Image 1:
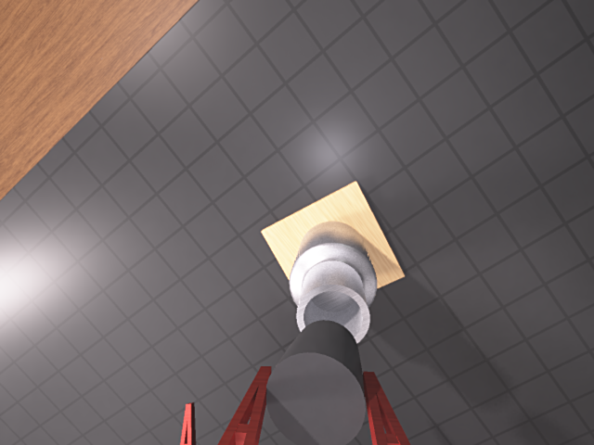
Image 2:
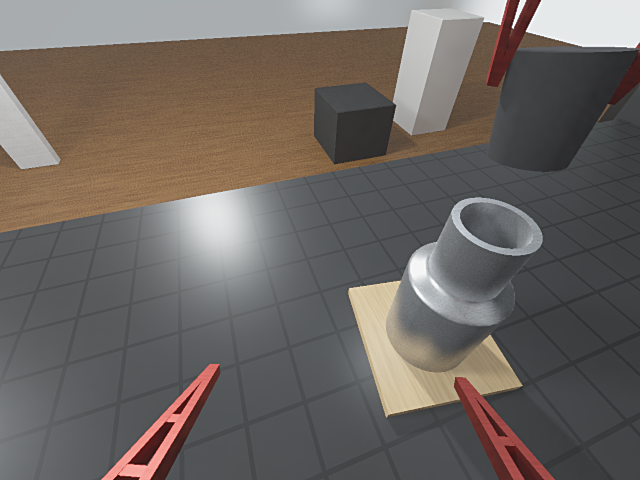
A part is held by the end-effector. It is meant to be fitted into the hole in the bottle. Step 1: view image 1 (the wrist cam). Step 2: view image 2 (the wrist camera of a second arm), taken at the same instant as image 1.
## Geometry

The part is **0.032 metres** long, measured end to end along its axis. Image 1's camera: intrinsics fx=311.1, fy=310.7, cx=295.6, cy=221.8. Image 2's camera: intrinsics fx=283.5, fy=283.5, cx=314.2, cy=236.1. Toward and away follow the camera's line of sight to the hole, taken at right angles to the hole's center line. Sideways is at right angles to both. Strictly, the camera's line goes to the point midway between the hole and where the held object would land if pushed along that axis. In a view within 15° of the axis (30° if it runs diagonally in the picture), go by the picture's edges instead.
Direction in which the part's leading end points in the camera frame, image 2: [0.03, 0.81, 0.58]
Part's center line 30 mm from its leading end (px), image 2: [567, 57]
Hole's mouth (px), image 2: [495, 223]
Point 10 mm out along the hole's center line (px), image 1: [332, 329]
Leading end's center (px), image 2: [525, 158]
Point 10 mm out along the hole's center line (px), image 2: [507, 205]
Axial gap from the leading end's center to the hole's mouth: 0.0288 m
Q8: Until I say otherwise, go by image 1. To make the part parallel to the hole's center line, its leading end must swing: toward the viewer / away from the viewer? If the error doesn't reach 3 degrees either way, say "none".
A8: Toward
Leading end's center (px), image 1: [326, 350]
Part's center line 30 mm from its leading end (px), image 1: [314, 397]
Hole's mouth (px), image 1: [332, 318]
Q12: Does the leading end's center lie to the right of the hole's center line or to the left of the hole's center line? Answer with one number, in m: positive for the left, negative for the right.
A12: 0.0024
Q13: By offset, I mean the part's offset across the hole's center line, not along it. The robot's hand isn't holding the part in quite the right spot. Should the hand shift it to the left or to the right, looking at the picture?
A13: It should shift it to the right.
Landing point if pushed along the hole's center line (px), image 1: [327, 313]
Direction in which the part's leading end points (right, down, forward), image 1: [0.21, -0.05, 0.98]
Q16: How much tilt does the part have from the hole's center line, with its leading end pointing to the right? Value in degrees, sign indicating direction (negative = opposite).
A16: 5.8
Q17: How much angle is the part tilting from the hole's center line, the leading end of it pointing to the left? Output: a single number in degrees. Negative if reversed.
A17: -5.8
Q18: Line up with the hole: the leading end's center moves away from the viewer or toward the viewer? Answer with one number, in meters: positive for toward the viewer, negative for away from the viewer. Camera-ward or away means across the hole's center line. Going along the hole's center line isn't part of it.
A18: -0.0023
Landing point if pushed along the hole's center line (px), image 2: [488, 218]
